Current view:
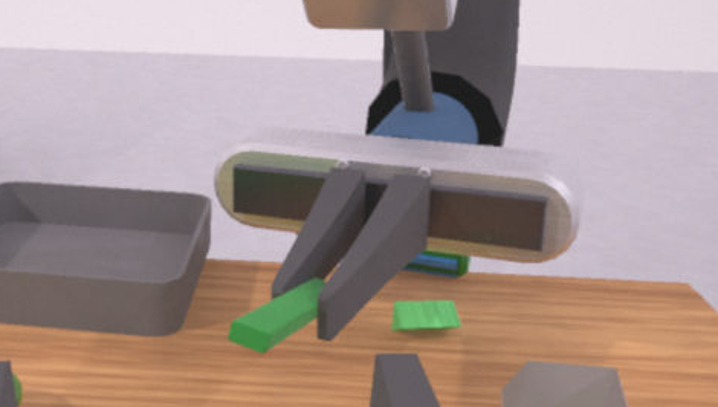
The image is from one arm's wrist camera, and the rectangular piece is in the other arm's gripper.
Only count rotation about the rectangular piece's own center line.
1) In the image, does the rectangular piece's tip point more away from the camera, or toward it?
toward
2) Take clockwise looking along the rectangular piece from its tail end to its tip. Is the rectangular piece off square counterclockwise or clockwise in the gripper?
counterclockwise
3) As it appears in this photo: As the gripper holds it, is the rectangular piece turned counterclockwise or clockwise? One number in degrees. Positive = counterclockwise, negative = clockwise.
-10.7
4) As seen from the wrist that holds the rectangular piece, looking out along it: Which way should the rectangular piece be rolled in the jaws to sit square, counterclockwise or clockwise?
clockwise
